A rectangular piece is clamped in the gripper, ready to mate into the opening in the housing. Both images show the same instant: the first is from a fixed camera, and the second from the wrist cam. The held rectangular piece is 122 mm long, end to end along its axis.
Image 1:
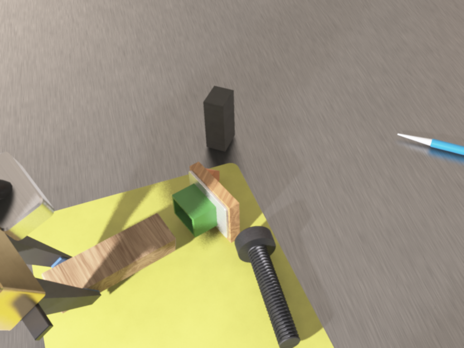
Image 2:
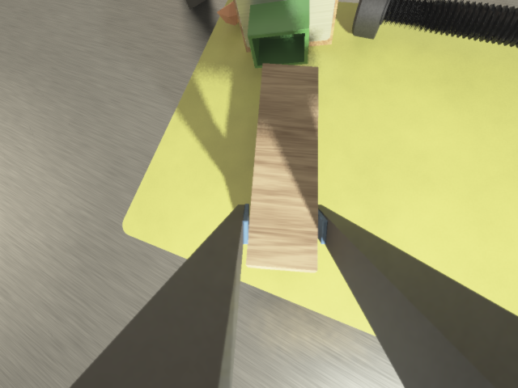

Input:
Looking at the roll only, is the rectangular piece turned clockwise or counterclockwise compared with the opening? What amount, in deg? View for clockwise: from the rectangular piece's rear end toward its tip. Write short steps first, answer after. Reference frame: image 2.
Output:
Across its tip, its midline runs from (263, 75) to (312, 78)
Matched to the opening, that would run from (264, 78) to (312, 75)
So it's rolled about 11° clockwise
Final answer: 11° clockwise

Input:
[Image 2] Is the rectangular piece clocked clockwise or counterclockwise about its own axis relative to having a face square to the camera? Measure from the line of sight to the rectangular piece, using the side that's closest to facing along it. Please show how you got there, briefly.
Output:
Across its tip, its midline runs from (263, 75) to (312, 78)
Square to the camera, that would run from (263, 77) to (312, 76)
So it's rolled about 6° clockwise
Final answer: Clockwise

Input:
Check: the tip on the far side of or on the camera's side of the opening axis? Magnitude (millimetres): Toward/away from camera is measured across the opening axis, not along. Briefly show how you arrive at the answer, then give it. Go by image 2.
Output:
Image 2: tip at (287, 77), opening at (279, 50)
Image 1: tip at (167, 231), opening at (183, 216)
Let g be the gap along the axis, d the offset away from image 2's camera, and s the offset to the right in image 2
s ≈ 6.7 mm
In image 2 it looks 15.1 mm out along the axis: 0.69 g + 0.72 d - 0.02 s = 15.1
In image 1 it looks 21.0 mm out along the axis: 0.96 g + 0.25 d - 0.15 s = 21.0
Solving: g = 23.2 mm, d = -1.1 mm
Final answer: 1.1 mm to the camera's side
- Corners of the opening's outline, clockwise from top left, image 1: (173, 198), (192, 219), (193, 234), (175, 213)
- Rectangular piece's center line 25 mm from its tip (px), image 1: (144, 243)
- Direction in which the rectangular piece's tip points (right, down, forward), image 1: [0.82, -0.43, 0.39]
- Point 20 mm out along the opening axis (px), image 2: (277, 74)
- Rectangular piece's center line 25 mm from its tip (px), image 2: (286, 109)
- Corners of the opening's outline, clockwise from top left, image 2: (251, 38), (305, 32), (304, 61), (257, 65)
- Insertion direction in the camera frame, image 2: [0.07, -0.96, 0.27]
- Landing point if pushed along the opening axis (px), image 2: (288, 49)
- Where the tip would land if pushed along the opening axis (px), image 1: (187, 220)
